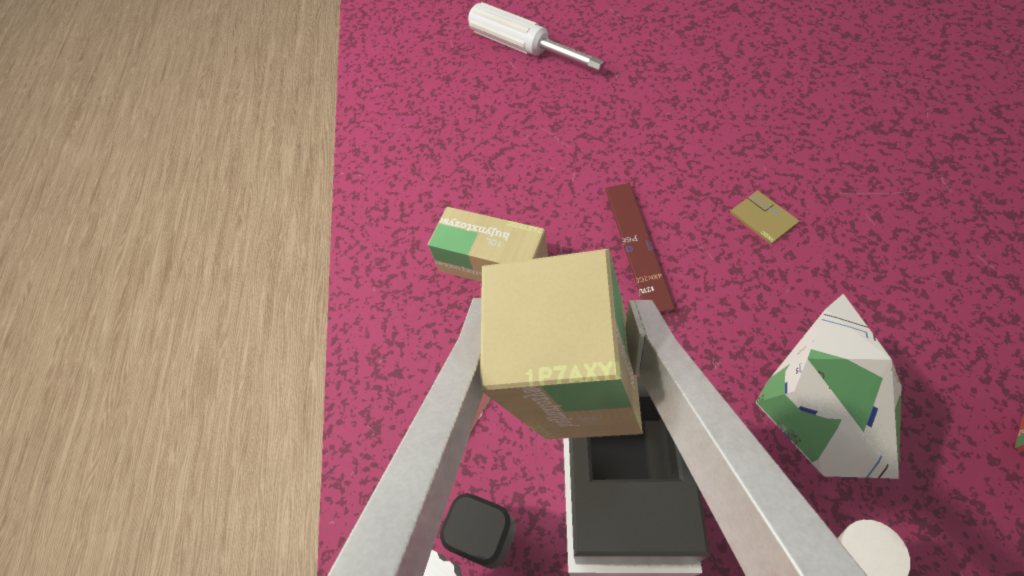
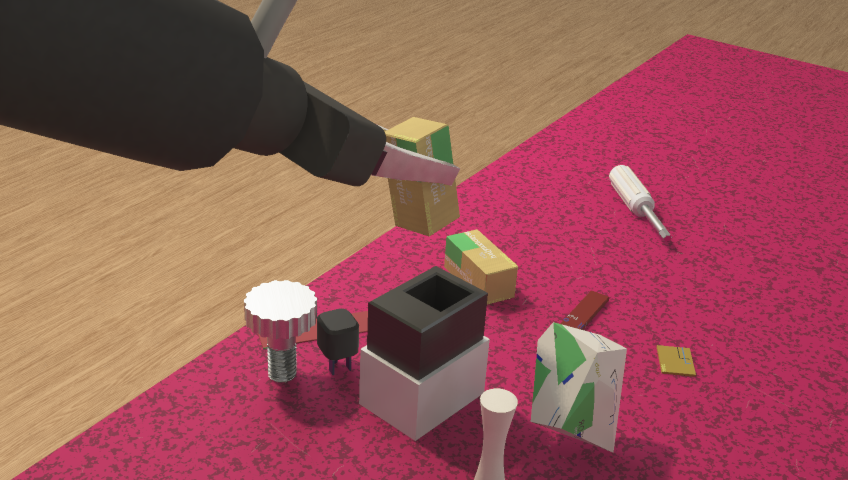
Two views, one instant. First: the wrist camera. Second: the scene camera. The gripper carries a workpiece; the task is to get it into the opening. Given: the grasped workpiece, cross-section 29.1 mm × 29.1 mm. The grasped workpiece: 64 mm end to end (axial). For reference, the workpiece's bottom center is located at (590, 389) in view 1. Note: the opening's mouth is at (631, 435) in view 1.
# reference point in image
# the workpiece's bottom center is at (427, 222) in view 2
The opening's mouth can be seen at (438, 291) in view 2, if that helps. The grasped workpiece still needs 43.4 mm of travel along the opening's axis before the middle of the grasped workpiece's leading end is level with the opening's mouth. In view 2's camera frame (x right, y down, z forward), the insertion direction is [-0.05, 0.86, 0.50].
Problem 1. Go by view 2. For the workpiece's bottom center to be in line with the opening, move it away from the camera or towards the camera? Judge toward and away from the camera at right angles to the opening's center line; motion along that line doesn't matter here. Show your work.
View 2: bottom at (427, 222), opening at (438, 291)
View 1: bottom at (590, 389), opening at (631, 435)
Let g be the gap along the axis, d the offset away from view 2's camera, and s the offset to the right in view 2
s ≈ -9.8 mm
In view 2 it looks 42.9 mm out along the axis: 0.84 g + 0.55 d = 42.9
In view 1 it looks -15.5 mm across the axis (right is positive): -0.85 d + 0.52 s = -15.5
Solving: g = 43.1 mm, d = 12.2 mm
Final answer: towards
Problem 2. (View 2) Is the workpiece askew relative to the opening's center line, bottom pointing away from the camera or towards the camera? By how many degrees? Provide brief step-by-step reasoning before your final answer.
If it were straight, the workpiece would be seen about 61° from end-on
It's seen about 63° from end-on
Its back end leans 63 - 61 = 2° away from the camera, so its bottom points towards the camera
Final answer: 2 degrees towards
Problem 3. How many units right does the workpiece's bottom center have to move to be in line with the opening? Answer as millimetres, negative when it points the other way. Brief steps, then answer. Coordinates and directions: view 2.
Bottom at (427, 222), opening at (438, 291)
Gap along the axis ≈ 43.4 mm
Pushed straight in, it lands at (424, 280)
Its miss has a component of 15.2 px left
Scale that way ≈ 1.55 px/mm
Offset = 15.2 / 1.55 = 9.8 mm
Final answer: +9.8
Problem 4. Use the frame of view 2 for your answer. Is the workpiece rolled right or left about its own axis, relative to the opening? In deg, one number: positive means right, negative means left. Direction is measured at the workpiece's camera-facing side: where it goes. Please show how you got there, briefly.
Across its bottom, its midline runs from (412, 231) to (442, 213)
Matched to the opening, that would run from (412, 231) to (442, 213)
So it's rolled about 0°
Final answer: 0
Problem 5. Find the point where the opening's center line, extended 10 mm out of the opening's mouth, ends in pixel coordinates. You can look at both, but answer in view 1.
(633, 428)
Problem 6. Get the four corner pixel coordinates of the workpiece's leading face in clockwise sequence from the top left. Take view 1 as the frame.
(545, 351), (630, 343), (639, 431), (548, 437)
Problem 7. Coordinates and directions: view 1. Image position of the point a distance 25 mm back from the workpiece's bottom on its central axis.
(576, 367)
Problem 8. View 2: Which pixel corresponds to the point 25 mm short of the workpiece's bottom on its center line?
(422, 186)
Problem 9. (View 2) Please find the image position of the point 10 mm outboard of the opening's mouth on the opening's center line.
(439, 278)
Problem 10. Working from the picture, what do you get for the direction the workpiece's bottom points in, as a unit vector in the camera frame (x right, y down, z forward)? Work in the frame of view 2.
[0.13, 0.87, 0.47]
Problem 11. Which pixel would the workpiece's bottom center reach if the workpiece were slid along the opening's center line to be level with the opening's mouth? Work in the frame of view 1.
(589, 428)
